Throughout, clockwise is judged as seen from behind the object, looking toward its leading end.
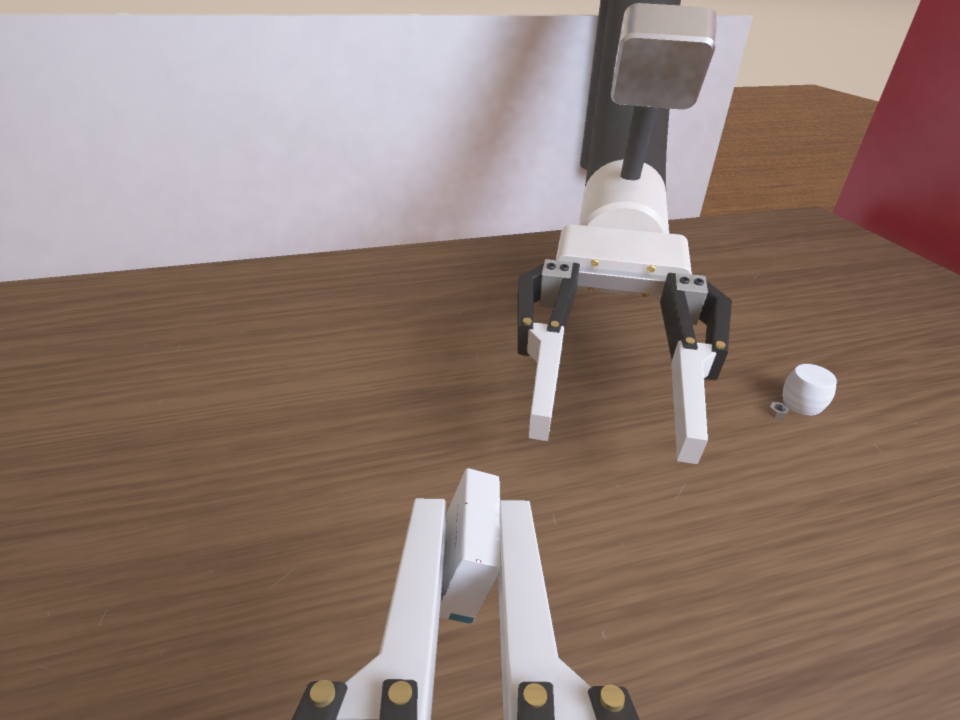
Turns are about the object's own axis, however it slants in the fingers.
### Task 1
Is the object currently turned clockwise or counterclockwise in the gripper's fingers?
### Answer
Clockwise
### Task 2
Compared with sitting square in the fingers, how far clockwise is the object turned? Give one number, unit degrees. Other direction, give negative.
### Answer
17
